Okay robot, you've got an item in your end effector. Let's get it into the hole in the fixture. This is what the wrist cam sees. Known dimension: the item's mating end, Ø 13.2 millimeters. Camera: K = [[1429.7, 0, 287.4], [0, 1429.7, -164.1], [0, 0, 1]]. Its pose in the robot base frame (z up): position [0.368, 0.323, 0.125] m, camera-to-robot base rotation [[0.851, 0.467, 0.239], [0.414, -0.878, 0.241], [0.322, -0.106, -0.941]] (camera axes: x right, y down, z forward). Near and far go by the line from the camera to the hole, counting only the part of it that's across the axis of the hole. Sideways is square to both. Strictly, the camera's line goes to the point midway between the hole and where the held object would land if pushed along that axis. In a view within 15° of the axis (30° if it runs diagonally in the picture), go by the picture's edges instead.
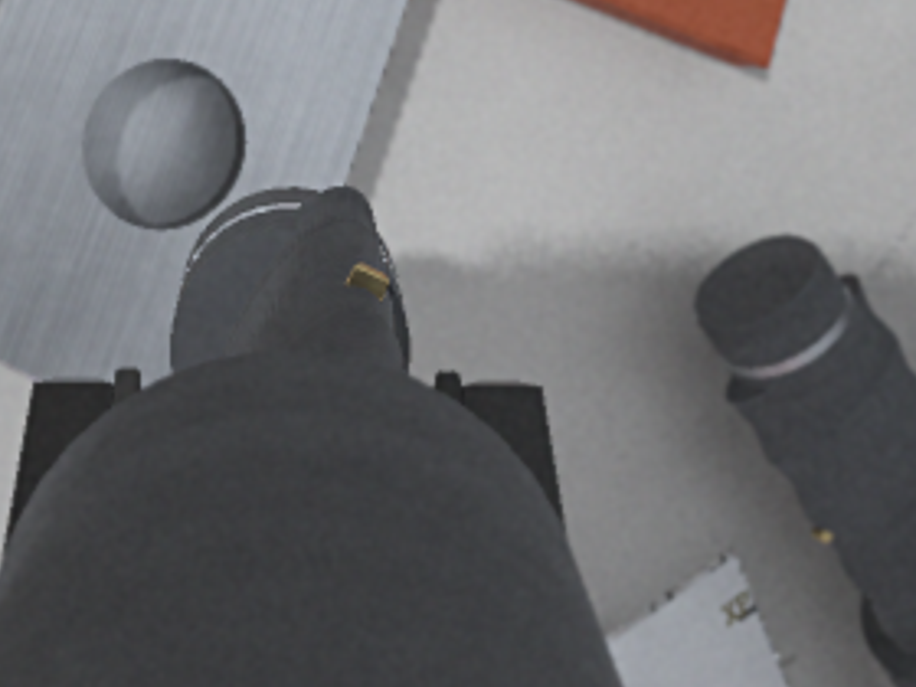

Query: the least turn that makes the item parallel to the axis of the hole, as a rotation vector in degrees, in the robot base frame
[-15, 14, 0]

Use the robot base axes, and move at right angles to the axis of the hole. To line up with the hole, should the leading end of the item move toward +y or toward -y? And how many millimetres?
5.3 mm +y

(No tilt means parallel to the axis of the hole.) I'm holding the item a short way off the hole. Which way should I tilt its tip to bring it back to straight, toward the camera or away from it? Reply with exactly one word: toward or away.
toward

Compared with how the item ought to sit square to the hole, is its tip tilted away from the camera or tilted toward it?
Away from the camera

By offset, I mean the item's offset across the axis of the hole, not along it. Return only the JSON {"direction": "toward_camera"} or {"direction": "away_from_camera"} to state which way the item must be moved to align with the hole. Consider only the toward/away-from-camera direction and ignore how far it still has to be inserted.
{"direction": "toward_camera"}

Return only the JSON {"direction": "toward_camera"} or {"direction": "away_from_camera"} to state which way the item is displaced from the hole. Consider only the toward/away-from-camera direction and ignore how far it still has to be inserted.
{"direction": "away_from_camera"}

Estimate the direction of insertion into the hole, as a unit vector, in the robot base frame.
[0.00, 0.00, -1.00]
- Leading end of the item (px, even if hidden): [290, 291]
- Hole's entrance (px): [165, 143]
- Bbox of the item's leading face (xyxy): [188, 189, 391, 392]
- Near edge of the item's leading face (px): [202, 240]
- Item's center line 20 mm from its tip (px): [289, 431]
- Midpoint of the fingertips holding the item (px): [287, 431]
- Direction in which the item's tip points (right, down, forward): [0.00, -0.01, 1.00]
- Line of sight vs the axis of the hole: 15°
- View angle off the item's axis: 18°
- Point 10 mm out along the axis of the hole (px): [197, 156]
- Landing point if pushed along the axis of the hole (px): [170, 219]
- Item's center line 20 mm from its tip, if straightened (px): [424, 370]
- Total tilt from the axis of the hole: 20°
